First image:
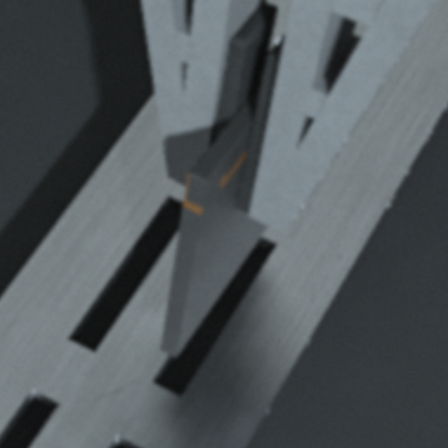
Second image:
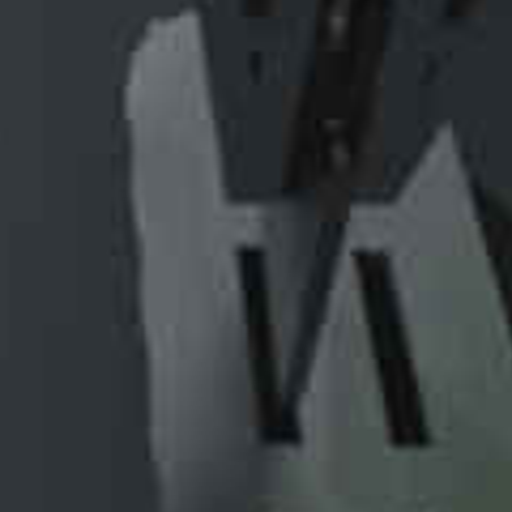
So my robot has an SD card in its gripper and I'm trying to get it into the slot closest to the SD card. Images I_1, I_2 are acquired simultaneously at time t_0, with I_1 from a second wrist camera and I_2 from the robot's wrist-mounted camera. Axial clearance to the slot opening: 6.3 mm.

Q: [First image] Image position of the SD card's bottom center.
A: [216, 286]
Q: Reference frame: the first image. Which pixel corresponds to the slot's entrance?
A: [216, 310]
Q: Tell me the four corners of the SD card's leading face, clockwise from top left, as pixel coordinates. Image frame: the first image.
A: [253, 220], [267, 227], [175, 359], [160, 350]
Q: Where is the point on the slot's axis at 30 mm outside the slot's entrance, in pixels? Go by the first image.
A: [223, 169]
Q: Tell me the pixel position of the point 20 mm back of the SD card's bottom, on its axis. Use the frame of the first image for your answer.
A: [238, 180]
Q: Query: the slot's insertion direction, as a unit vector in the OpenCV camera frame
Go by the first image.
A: [0.10, 0.55, 0.83]
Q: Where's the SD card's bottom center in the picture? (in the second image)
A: [279, 294]
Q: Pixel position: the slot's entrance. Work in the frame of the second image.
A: [268, 340]
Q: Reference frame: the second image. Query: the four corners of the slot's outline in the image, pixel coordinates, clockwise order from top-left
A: [234, 244], [273, 245], [304, 446], [260, 446]
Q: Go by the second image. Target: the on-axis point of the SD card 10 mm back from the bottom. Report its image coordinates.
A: [293, 228]
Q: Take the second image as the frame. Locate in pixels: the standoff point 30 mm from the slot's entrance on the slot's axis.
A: [322, 105]
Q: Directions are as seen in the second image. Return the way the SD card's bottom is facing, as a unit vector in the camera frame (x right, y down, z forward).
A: [0.00, 0.61, 0.79]
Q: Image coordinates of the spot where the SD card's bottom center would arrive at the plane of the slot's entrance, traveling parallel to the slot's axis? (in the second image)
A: [268, 337]
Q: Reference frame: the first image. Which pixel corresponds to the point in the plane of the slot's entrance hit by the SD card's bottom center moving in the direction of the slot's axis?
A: [214, 312]
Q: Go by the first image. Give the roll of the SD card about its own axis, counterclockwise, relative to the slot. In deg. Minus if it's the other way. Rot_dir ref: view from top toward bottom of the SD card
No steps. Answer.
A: -0.3
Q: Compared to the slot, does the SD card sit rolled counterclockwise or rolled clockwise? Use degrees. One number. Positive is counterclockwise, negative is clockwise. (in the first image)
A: -0.3
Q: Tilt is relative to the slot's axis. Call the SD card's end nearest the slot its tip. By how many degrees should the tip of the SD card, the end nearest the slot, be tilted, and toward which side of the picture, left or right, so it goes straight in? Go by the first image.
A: 5.4° to the right
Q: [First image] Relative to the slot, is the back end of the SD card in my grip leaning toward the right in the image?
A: Yes
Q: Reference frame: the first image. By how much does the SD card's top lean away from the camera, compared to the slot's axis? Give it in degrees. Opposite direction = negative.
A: +4.7
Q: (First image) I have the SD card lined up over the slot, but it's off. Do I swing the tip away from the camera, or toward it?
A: Away from the camera.
